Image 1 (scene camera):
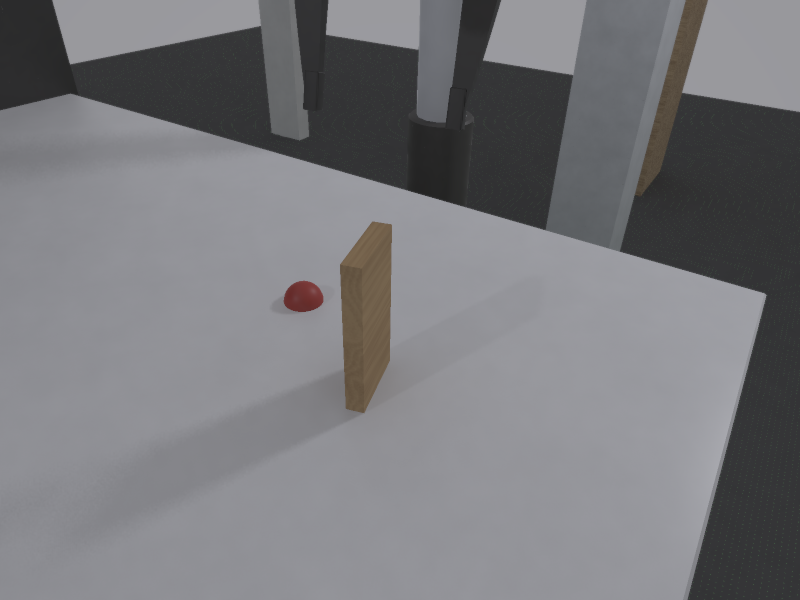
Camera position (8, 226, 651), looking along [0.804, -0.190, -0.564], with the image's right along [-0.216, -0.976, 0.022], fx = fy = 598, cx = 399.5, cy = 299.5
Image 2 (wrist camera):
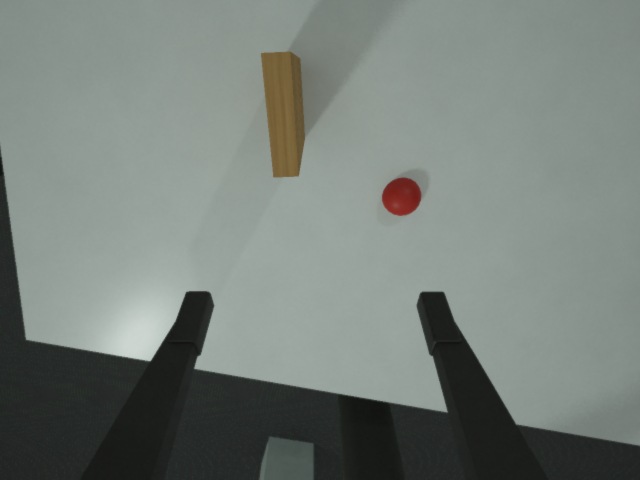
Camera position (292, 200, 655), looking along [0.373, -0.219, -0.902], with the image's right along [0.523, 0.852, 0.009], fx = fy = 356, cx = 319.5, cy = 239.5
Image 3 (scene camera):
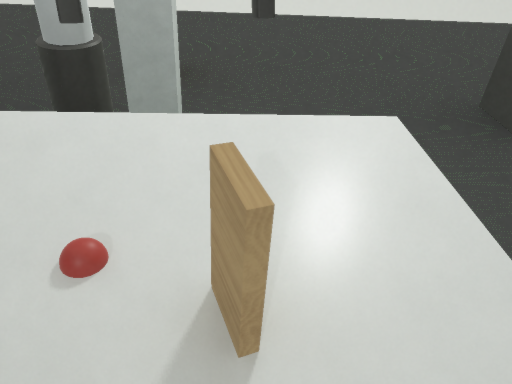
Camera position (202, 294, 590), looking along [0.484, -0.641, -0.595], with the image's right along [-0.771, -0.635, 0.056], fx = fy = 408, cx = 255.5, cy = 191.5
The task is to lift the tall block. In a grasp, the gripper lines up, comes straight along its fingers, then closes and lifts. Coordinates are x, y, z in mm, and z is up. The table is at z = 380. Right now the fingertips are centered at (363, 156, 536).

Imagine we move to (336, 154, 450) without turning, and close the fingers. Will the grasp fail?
Yes.

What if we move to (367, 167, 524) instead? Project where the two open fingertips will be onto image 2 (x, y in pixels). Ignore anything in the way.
(246, 278) and (436, 279)

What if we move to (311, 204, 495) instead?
(249, 107) and (443, 108)

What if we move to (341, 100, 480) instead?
(135, 256) and (283, 257)

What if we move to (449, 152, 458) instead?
(317, 324) and (435, 324)
